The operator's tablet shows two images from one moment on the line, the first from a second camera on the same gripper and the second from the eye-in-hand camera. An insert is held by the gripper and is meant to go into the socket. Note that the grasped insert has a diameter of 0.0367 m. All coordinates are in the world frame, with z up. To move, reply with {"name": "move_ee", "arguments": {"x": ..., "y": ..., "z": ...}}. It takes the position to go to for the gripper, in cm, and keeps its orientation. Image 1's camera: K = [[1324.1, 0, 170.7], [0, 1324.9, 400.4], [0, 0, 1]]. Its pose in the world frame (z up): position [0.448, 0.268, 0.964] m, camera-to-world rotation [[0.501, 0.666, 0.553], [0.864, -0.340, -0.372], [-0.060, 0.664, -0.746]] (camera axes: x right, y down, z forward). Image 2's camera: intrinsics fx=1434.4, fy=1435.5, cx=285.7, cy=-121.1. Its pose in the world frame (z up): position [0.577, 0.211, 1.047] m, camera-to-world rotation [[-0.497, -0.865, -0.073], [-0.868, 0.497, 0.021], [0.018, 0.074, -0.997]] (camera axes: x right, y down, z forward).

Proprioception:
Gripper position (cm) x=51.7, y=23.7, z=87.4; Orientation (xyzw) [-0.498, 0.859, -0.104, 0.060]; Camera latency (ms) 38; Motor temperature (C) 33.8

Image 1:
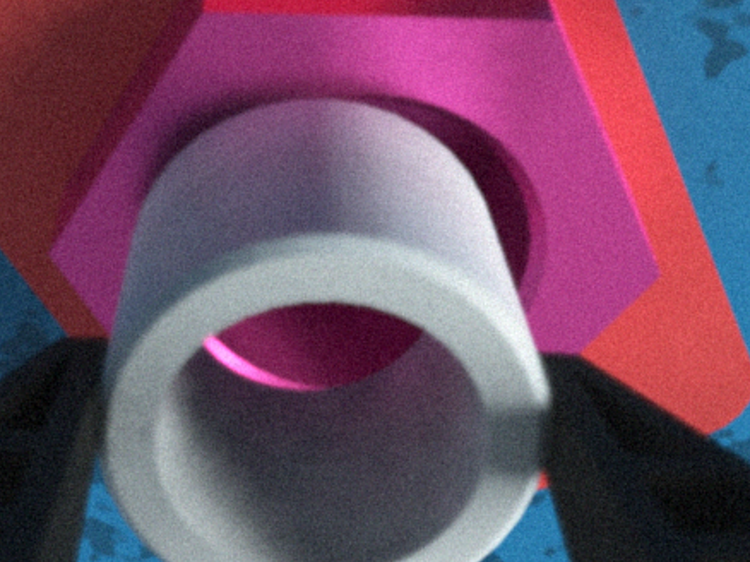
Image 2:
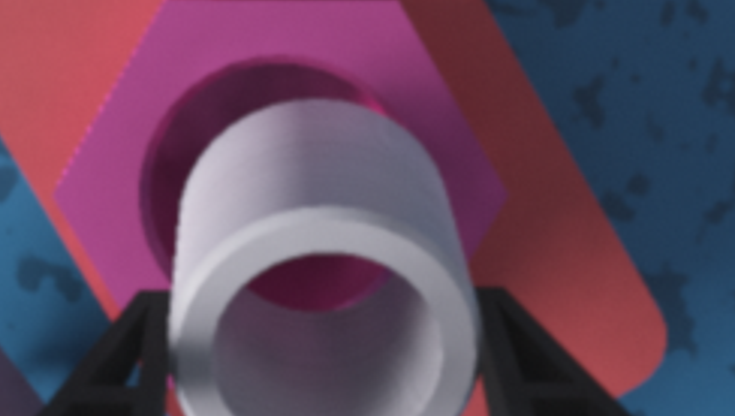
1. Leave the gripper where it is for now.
{"name": "move_ee", "arguments": {"x": 51.7, "y": 23.7, "z": 87.4}}
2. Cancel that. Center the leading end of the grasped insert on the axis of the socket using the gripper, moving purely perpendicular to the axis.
{"name": "move_ee", "arguments": {"x": 52.1, "y": 24.0, "z": 87.4}}
